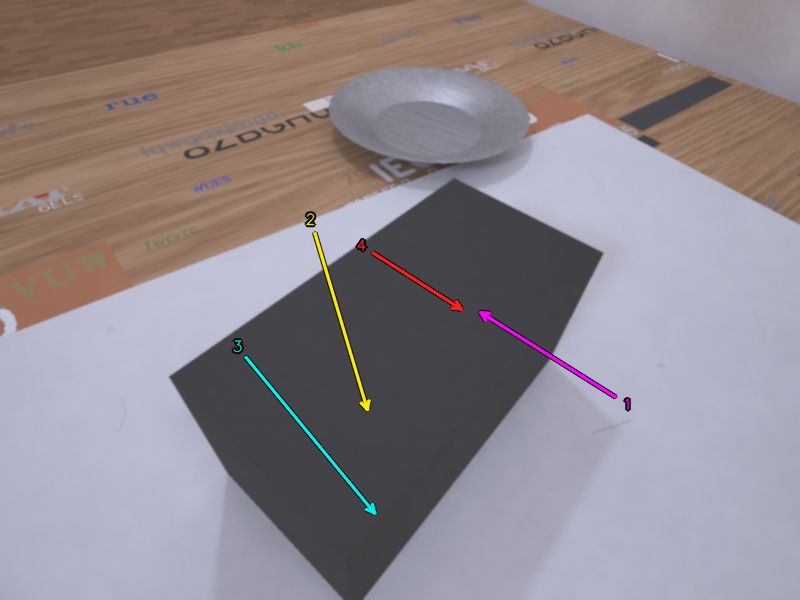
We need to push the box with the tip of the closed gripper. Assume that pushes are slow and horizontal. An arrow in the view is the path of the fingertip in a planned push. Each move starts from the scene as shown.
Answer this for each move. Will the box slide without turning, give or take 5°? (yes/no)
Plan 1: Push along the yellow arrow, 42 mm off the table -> no
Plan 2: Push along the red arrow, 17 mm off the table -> no
